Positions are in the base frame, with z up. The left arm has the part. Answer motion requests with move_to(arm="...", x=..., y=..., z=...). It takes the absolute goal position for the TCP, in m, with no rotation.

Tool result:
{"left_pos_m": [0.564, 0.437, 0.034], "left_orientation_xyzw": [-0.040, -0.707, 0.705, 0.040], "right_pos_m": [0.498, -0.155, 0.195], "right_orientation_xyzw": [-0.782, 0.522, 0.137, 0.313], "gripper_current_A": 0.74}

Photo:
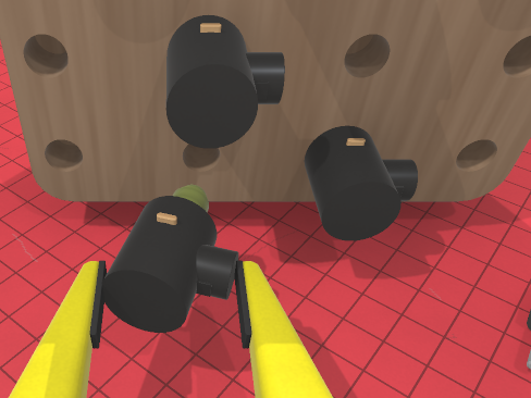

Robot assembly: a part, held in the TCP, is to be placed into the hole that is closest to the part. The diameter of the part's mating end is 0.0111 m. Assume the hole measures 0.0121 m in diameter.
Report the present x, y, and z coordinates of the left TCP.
[0.564, 0.437, 0.034]
